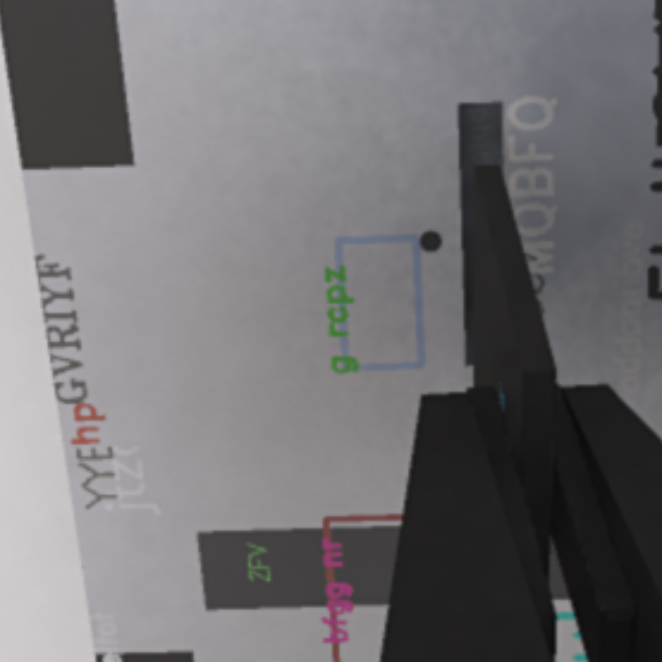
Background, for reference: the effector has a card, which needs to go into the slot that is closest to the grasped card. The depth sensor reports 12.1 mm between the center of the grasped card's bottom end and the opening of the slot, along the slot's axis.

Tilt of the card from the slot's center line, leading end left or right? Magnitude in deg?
Left, 3°

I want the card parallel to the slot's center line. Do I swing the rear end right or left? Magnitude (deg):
Left, 3°

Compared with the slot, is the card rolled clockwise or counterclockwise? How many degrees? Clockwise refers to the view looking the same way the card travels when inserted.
Clockwise, 1°
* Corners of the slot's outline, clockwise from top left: (457, 103), (502, 101), (507, 364), (465, 366)
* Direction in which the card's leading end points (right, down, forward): [-0.05, -0.46, 0.89]
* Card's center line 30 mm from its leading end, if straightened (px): (503, 486)
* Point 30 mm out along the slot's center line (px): (498, 397)
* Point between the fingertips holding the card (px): (511, 419)
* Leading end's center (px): (485, 296)

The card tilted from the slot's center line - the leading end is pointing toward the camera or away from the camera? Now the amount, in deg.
Toward, 4°

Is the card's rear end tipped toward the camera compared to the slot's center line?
No
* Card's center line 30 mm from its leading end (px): (531, 509)
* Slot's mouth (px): (483, 239)
